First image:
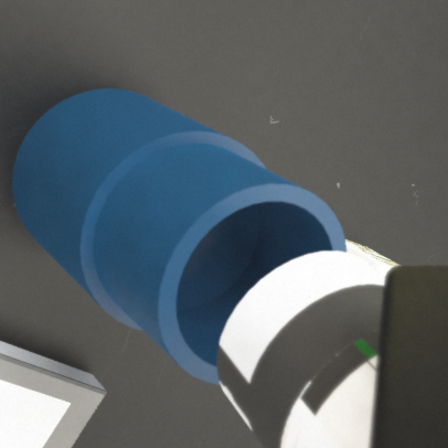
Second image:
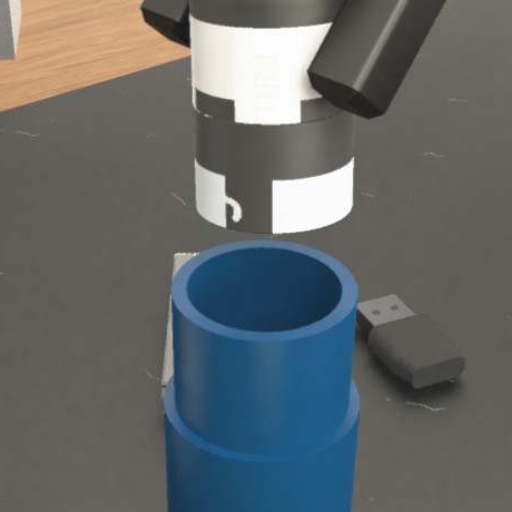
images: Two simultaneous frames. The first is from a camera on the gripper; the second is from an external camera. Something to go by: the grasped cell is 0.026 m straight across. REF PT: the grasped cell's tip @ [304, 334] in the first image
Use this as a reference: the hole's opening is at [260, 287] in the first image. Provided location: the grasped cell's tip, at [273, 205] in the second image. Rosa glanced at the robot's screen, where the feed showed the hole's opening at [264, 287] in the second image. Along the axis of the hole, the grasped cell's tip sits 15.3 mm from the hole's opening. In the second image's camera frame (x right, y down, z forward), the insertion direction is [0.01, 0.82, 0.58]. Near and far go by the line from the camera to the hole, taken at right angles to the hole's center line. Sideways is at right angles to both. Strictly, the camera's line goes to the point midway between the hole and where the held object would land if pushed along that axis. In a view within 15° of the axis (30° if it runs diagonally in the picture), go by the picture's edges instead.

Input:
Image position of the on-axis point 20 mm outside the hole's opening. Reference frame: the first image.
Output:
[337, 342]
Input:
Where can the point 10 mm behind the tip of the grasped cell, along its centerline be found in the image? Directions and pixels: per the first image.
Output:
[342, 376]
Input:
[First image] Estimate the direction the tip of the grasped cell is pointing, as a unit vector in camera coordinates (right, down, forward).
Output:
[-0.57, -0.43, 0.70]
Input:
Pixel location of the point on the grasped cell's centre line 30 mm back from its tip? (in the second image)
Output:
[273, 25]
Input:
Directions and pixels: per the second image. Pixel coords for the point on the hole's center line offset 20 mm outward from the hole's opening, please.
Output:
[266, 185]
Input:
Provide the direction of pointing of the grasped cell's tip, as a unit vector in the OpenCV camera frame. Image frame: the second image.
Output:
[0.03, 0.89, 0.45]
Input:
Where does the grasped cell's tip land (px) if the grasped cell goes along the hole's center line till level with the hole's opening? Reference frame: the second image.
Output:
[271, 282]
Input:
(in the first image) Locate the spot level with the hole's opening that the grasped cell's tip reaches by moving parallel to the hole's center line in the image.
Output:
[248, 292]
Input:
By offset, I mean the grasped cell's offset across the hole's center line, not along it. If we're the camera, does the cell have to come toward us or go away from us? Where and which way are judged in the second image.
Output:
toward us
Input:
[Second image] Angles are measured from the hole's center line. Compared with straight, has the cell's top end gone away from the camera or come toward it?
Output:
Away
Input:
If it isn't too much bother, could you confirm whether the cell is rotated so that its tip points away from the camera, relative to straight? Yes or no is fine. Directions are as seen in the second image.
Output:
No
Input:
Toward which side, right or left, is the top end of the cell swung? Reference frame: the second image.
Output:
left
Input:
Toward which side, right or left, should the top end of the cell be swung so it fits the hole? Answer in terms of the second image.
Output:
right
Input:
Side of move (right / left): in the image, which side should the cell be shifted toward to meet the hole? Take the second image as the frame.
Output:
Left
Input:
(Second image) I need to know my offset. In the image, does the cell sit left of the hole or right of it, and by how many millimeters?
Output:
Right of it, 1.3 mm
